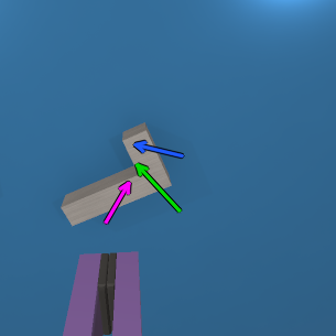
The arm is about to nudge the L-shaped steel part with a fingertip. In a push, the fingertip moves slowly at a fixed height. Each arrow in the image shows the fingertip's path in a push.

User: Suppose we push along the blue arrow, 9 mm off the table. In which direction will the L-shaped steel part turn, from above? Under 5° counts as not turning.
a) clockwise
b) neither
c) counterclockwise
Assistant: c
